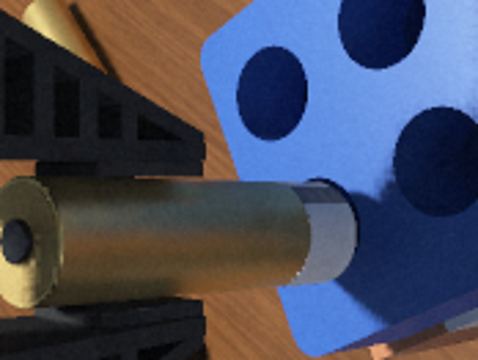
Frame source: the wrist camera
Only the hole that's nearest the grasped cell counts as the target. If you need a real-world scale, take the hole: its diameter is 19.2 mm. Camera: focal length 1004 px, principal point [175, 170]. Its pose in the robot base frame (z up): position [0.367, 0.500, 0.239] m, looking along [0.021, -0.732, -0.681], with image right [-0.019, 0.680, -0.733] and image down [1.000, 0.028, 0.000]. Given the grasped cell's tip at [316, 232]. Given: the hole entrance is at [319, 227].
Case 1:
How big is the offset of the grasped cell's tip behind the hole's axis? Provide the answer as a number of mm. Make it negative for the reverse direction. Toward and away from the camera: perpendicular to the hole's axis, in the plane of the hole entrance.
-6
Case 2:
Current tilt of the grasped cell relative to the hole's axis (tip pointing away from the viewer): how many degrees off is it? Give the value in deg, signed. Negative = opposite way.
1
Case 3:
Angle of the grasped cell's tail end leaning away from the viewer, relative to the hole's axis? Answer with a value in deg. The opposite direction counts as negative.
-1
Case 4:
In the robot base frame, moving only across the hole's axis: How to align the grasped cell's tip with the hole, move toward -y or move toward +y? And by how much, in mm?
6 mm -y
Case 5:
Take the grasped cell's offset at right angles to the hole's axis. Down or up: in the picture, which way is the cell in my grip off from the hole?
down
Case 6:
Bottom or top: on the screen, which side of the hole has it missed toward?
bottom
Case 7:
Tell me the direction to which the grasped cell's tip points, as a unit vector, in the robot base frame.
[0.02, -0.02, -1.00]
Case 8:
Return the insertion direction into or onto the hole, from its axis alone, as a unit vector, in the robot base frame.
[0.00, 0.00, -1.00]
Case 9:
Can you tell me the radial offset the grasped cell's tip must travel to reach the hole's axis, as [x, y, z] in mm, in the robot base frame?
[-0.2, -5.9, 0.0]
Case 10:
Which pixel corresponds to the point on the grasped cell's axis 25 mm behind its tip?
[221, 235]
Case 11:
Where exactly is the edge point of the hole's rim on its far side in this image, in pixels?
[282, 230]
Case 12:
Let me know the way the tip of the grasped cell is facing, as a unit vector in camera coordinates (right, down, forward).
[0.72, 0.02, 0.70]
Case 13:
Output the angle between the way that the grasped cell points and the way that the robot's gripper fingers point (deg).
2
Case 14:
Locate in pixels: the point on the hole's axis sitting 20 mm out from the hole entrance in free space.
[248, 232]
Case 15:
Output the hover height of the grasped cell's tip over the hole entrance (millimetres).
8
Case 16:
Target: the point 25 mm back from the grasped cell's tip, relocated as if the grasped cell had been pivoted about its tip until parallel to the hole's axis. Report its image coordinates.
[219, 239]
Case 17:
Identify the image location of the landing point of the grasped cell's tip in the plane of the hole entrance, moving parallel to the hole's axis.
[344, 230]
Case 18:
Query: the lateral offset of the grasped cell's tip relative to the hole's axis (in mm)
6
